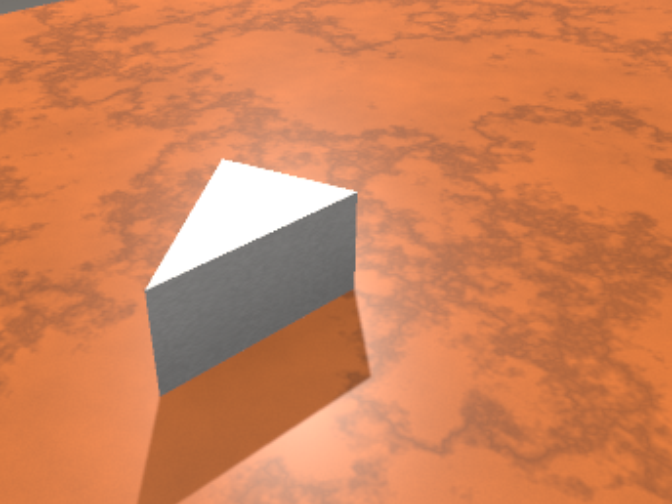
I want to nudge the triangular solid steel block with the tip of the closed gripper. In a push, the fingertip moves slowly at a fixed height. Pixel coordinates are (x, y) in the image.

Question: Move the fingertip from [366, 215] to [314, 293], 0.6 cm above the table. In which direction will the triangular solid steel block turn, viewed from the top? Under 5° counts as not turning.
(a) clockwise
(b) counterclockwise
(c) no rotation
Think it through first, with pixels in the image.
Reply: In the image, it goes mostly down.
The center of mass is at [249, 258]. Projected to the push's height, it's at [251, 291].
The push's line passes right of the center of mass.
Pushing down, right of the center of mass, turns it clockwise.
Answer: a
